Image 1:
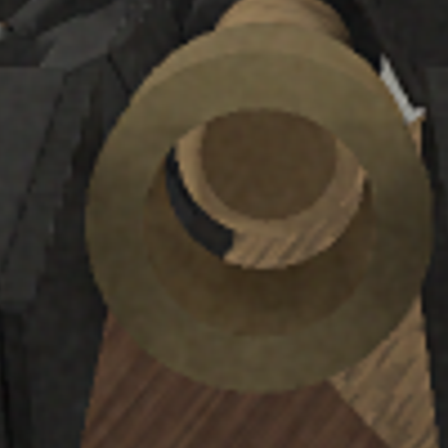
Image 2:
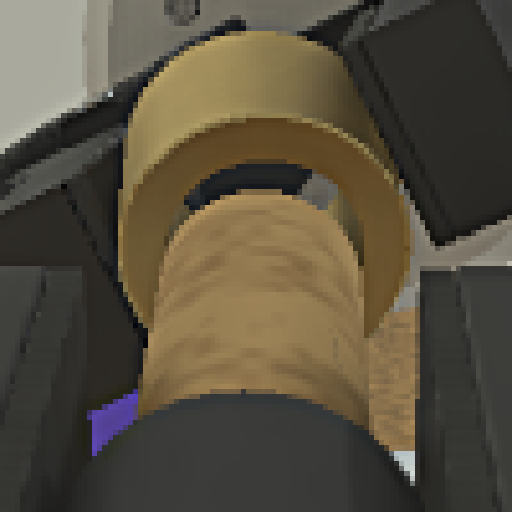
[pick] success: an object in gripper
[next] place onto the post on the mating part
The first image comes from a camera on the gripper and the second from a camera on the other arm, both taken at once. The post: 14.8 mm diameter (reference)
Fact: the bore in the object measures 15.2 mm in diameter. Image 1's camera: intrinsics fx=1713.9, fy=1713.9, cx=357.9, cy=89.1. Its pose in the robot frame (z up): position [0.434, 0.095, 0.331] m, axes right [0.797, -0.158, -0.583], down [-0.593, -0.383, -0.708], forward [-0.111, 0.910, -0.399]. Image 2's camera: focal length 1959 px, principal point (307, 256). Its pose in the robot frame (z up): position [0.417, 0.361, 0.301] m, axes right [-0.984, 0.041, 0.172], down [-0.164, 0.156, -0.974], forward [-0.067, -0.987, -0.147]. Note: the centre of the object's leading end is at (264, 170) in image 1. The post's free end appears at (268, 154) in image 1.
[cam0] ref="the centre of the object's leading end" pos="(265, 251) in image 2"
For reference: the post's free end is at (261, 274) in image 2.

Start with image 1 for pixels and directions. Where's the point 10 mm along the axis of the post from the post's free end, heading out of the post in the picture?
(264, 188)
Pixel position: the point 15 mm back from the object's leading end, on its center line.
(261, 211)
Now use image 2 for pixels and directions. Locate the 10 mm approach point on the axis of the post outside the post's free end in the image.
(264, 226)
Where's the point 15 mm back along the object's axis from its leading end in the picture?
(259, 175)
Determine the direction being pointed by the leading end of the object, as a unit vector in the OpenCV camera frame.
[0.05, 0.43, -0.90]
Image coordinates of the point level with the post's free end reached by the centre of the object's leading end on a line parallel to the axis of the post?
(263, 274)
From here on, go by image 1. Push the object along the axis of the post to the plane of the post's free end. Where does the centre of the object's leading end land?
(266, 155)
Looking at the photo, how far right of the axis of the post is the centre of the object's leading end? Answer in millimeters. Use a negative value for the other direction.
-0.2
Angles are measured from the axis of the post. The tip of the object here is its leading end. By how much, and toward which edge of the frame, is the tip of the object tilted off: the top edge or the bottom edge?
4° toward the bottom edge
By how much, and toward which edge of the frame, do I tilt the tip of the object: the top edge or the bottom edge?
4° toward the top edge
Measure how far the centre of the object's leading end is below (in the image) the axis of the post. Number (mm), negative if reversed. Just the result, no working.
0.1
